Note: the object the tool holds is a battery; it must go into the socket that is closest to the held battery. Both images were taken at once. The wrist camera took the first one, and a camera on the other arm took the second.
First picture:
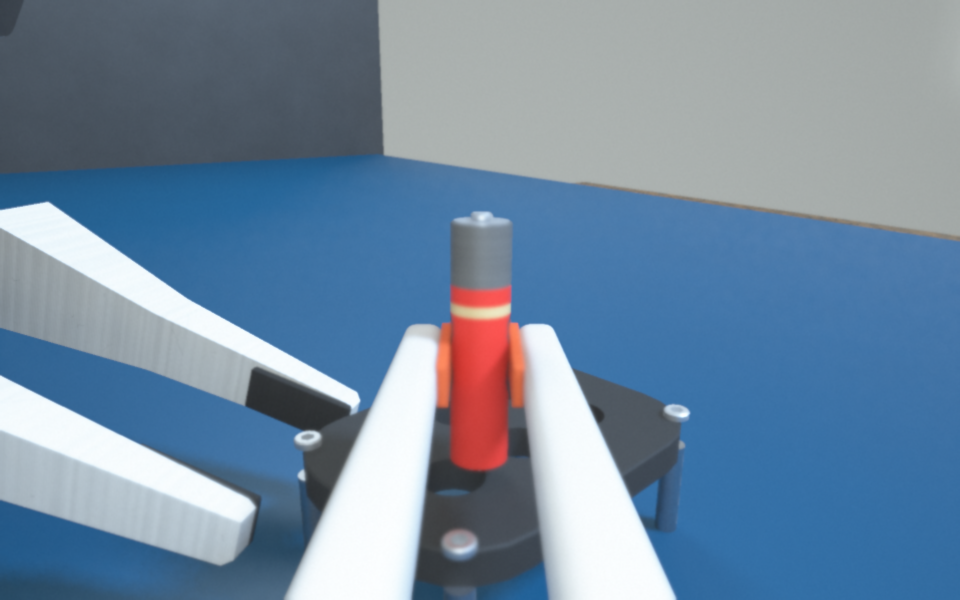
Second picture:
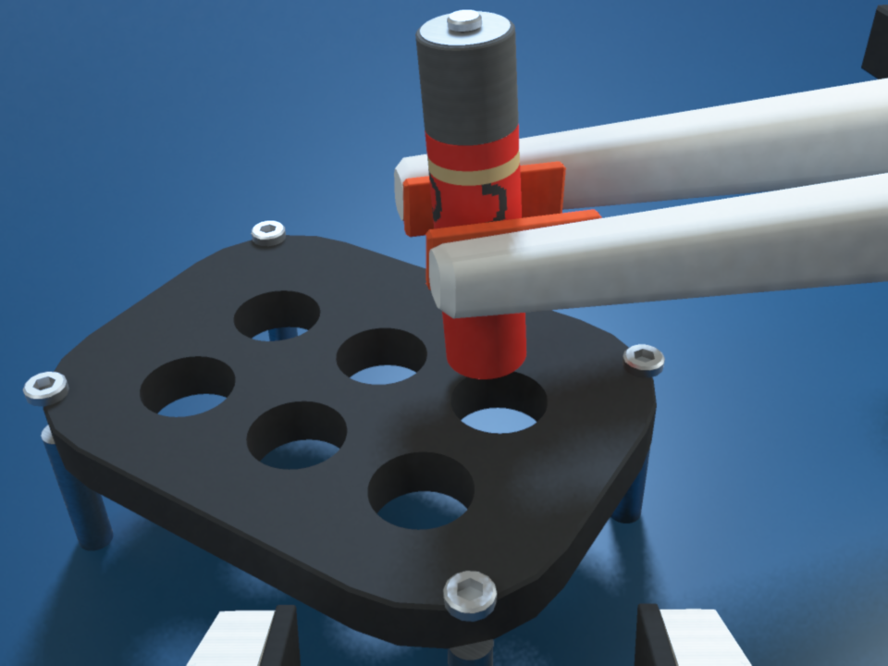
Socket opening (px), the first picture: [452, 476]
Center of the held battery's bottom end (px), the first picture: [478, 457]
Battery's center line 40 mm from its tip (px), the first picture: [481, 243]
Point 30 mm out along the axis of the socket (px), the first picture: [451, 324]
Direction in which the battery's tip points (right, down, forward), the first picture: [-0.01, 0.97, 0.24]
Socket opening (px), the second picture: [499, 400]
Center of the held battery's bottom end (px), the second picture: [486, 355]
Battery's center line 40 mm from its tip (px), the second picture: [467, 64]
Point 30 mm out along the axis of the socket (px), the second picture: [502, 196]
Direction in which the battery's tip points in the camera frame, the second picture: [0.08, 0.79, 0.60]
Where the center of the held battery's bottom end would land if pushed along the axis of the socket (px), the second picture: [486, 377]
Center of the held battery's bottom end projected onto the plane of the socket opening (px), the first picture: [478, 475]
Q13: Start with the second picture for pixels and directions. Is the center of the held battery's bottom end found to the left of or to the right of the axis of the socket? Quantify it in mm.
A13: Left, 1.7 mm
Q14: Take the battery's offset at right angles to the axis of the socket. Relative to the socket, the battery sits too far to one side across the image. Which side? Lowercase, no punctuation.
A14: left
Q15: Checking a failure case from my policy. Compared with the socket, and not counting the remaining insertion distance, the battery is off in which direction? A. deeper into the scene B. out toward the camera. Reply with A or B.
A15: A
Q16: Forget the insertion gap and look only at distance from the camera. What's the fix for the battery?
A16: Move it toward the camera.
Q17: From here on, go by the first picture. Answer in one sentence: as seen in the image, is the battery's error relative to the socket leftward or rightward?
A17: Its error is rightward.
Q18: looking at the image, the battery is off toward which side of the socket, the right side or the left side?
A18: the right side
